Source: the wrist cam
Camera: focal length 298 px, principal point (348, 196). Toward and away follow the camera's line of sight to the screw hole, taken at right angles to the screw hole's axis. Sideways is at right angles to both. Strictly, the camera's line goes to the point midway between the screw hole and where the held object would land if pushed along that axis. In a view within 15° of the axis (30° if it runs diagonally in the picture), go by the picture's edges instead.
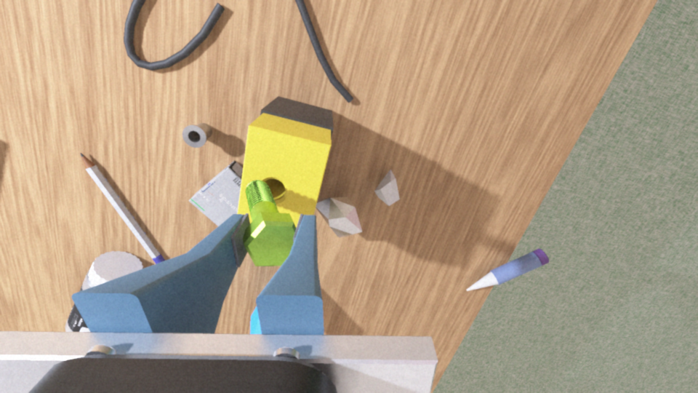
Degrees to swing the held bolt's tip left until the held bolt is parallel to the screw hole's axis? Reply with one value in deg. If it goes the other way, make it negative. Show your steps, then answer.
Tip at (257, 190)
50 mm back along its center line: (273, 240)
If it were straight, that would be at (227, 246)
The difference has a component of 39.3 px right
At about 2.82 px/mm, that's 39.3 / 2.82 = 13.9 mm
Its back end leans asin(13.9 / 50) = 16° that way, so its tip points left
Final answer: -16

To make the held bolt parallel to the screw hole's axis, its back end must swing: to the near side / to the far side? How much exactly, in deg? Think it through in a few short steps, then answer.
Tip at (257, 190)
50 mm back along its center line: (273, 240)
If it were straight, that would be at (227, 246)
The difference has a component of 17.8 px to the near side
At about 2.3 px/mm, that's 17.8 / 2.3 = 7.7 mm
Its back end leans asin(7.7 / 50) = 9° that way, so its tip points to the far side
Final answer: Far side, 9°

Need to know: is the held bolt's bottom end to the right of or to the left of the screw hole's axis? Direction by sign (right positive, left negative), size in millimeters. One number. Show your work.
Tip at (257, 190), screw hole at (273, 190)
Gap along the axis ≈ 3.1 mm
Pushed straight in, it lands at (258, 187)
Its miss has a component of 14.5 px left
Scale that way ≈ 1.98 px/mm
Offset = 14.5 / 1.98 = 7.3 mm
Final answer: -7.3

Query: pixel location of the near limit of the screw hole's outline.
(277, 180)

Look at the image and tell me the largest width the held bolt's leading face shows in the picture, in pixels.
23 px

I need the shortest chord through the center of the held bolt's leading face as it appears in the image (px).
21 px

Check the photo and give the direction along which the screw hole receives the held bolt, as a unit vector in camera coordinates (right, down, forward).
[-0.06, -0.42, 0.90]

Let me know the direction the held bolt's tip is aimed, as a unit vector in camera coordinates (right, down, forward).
[-0.38, -0.39, 0.84]

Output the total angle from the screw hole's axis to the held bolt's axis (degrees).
19°
